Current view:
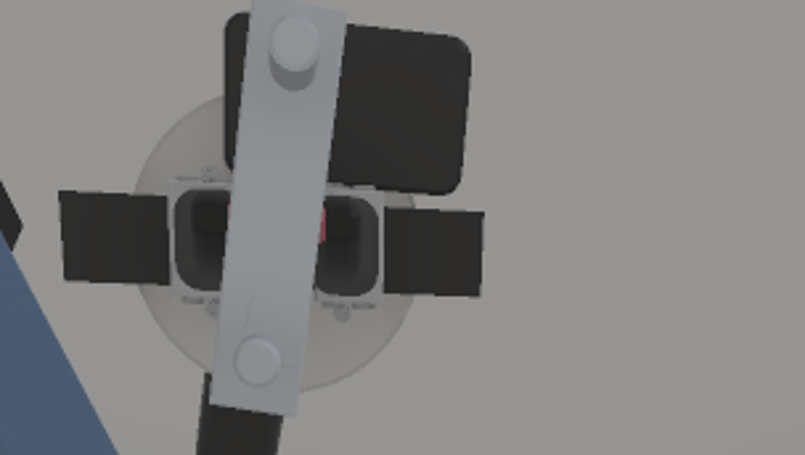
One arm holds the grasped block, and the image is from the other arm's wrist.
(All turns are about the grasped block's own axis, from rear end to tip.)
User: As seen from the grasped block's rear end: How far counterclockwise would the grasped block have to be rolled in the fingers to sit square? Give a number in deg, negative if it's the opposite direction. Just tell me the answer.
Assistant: -8
